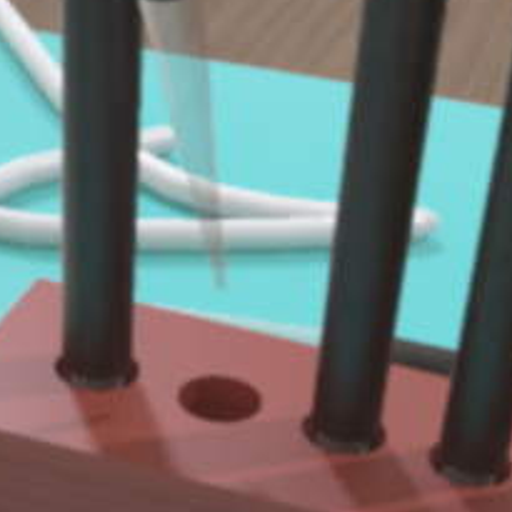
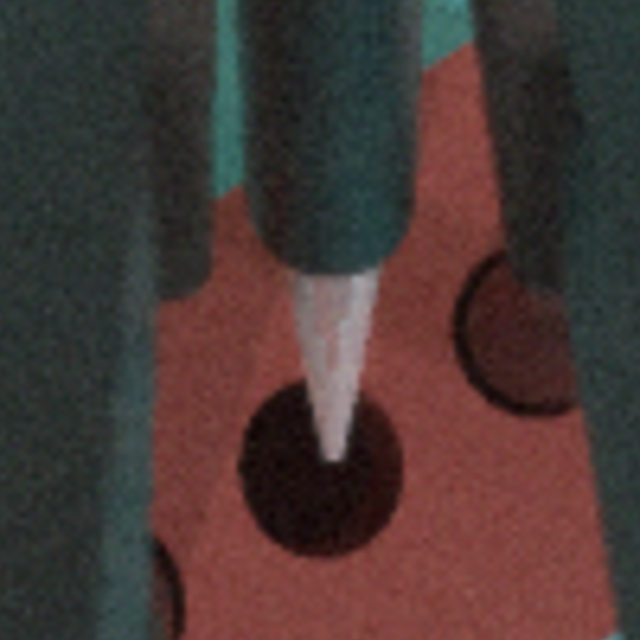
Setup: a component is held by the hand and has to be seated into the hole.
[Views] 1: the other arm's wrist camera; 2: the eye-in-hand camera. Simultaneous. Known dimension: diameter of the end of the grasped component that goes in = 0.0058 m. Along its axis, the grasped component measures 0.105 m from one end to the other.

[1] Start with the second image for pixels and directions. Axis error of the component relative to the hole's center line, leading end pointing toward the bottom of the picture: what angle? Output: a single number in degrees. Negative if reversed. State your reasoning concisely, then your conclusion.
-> Leading end at (332, 449)
50 mm back along its center line: (329, 78)
If it were straight, that would be at (387, 450)
The difference has a component of 373.7 px toward the top of the picture
At about 25.34 px/mm, that's 373.7 / 25.34 = 14.7 mm
Its back end leans asin(14.7 / 50) = 17° that way, so its leading end points toward the bottom of the picture
Answer: 17

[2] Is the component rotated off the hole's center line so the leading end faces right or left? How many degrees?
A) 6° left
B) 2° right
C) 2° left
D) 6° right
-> B

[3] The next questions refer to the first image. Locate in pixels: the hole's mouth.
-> (219, 398)

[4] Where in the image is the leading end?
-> (221, 287)

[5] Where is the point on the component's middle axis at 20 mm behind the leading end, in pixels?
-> (195, 132)

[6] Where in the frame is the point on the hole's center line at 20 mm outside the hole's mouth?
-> (232, 238)

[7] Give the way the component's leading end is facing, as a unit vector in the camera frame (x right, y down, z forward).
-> [0.05, 0.57, 0.82]

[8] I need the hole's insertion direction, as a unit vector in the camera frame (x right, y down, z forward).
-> [-0.13, 0.74, 0.66]

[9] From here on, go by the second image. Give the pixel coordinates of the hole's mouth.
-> (321, 467)

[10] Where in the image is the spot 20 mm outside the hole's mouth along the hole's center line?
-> (337, 469)

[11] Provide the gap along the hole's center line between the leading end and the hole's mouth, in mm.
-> 14.5 mm

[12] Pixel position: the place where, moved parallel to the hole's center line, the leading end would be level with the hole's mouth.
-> (321, 449)

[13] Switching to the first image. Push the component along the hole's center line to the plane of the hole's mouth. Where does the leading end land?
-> (213, 401)
